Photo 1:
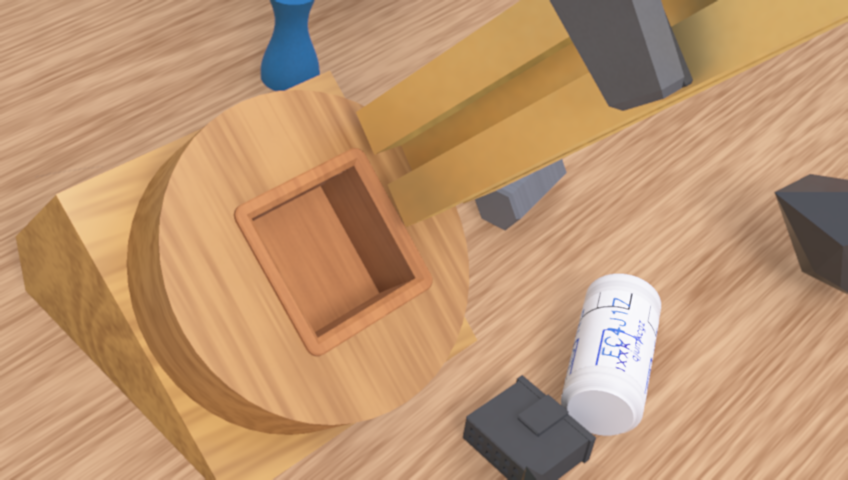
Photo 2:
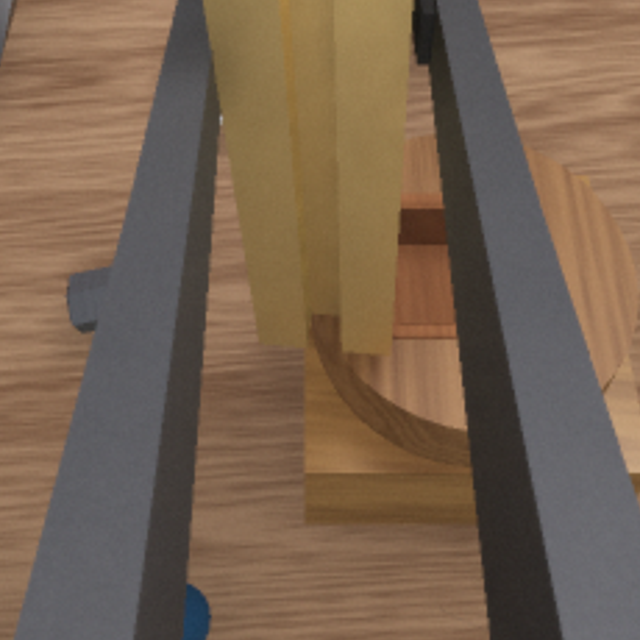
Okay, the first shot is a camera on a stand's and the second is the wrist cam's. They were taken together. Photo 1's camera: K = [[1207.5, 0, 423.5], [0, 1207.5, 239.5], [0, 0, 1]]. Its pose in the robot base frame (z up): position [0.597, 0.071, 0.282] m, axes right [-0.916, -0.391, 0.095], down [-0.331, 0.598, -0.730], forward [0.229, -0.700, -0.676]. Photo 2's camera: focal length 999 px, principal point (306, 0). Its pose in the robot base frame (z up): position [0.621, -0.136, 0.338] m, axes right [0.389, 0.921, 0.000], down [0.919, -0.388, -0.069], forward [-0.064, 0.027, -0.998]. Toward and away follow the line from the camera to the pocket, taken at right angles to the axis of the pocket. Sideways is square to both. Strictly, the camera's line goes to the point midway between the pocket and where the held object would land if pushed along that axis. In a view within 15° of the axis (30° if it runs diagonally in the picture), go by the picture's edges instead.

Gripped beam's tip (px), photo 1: (427, 152)
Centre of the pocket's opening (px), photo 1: (338, 248)
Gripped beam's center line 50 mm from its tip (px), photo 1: (553, 80)
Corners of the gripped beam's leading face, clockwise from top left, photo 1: (355, 112), (448, 82), (495, 190), (405, 227)
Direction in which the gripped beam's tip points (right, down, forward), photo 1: [-0.53, 0.25, 0.81]
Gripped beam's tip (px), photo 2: (330, 288)
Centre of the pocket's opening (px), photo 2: (460, 260)
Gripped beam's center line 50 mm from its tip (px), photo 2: (326, 171)
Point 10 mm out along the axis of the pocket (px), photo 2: (465, 240)
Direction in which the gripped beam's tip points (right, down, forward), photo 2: [0.04, 0.68, 0.73]
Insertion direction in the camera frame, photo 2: [0.00, 0.68, 0.73]
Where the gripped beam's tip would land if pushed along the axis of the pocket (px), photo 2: (330, 298)
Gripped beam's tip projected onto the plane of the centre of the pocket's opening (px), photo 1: (417, 158)

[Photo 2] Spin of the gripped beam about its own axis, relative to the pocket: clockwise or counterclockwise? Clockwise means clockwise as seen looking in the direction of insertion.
Clockwise

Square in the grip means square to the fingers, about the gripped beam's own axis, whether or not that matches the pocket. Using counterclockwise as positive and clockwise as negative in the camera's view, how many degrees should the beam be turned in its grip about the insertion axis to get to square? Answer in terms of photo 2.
+6.3°

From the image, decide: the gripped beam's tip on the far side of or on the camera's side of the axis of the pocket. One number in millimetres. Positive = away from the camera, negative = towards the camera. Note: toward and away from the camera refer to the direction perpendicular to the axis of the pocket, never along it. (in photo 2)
-16

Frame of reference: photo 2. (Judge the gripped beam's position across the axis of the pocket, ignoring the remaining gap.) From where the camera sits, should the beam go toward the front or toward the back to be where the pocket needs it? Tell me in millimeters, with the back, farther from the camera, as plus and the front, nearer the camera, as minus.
+16 mm
